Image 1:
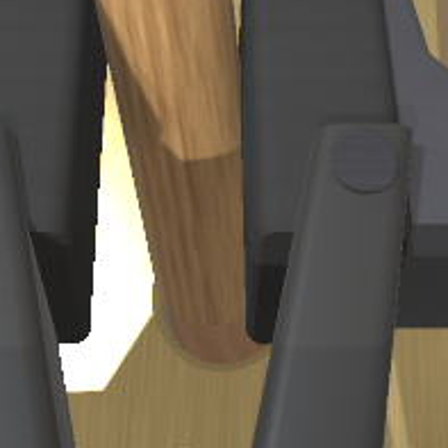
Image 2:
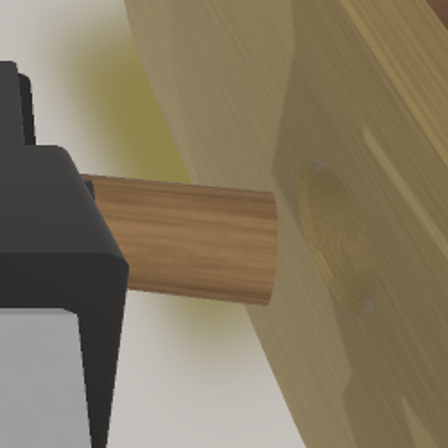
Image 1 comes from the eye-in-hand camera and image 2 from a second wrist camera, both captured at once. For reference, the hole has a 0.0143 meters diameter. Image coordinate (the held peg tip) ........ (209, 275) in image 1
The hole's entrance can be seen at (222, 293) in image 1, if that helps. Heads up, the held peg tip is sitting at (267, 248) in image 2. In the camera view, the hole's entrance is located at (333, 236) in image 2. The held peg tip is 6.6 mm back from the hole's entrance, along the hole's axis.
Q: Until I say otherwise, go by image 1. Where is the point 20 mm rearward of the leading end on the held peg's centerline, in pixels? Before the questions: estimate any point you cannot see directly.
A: (190, 156)
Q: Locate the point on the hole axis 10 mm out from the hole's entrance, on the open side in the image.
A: (210, 275)
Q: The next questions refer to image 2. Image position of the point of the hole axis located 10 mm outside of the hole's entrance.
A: (238, 259)
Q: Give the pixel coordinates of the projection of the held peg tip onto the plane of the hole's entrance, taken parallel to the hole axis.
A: (329, 233)
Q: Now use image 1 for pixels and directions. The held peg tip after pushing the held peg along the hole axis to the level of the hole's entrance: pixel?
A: (217, 287)
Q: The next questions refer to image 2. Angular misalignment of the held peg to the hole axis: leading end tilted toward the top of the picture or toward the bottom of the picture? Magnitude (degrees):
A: 20° down
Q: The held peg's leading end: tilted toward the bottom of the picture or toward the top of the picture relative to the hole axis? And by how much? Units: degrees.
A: 20° down
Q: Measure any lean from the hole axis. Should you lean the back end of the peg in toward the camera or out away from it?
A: toward
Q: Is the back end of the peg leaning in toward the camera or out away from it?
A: away
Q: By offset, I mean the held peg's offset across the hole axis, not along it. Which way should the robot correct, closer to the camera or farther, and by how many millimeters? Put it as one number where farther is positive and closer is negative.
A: -0.8 mm
